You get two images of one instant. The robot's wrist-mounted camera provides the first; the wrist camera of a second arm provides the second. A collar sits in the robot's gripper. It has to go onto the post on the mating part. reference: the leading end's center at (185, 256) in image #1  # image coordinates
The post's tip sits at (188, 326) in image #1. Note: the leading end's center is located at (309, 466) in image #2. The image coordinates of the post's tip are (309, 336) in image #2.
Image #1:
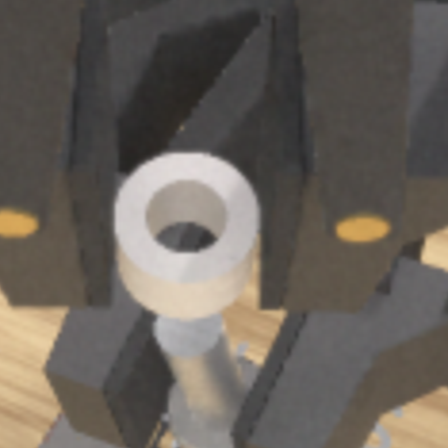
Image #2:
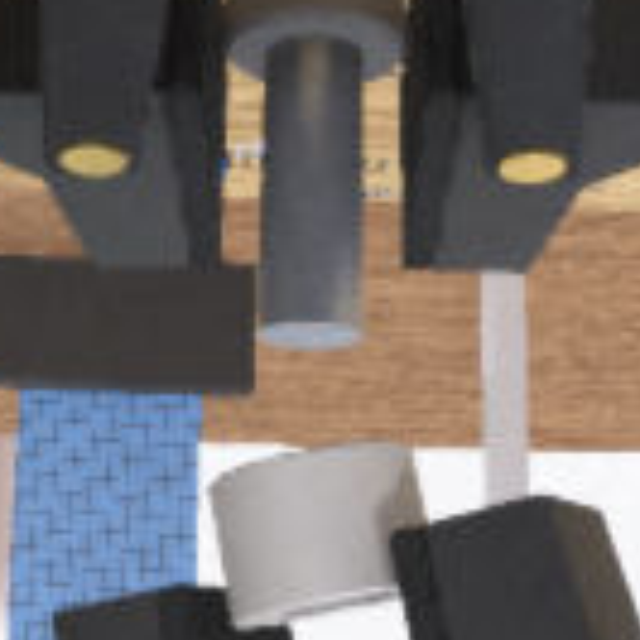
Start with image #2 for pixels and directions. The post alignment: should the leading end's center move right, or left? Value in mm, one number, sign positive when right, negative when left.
-0.2
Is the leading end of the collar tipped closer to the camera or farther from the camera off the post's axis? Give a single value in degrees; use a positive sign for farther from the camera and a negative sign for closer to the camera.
0
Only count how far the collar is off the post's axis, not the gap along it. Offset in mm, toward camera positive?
3.7 mm
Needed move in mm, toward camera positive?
-3.7 mm
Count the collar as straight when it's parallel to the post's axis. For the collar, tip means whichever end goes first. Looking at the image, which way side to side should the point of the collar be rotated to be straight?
Right
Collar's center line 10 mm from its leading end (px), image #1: (186, 217)
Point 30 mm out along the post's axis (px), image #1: (134, 194)
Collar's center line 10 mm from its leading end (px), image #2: (336, 600)
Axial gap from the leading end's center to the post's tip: 10.9 mm
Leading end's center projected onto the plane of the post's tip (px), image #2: (312, 323)
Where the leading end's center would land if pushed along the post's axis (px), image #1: (202, 300)
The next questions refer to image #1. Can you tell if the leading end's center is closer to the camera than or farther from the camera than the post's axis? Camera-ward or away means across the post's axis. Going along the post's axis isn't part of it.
Farther
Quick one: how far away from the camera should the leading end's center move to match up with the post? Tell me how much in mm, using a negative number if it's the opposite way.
-2.6
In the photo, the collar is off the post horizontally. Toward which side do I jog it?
The left side
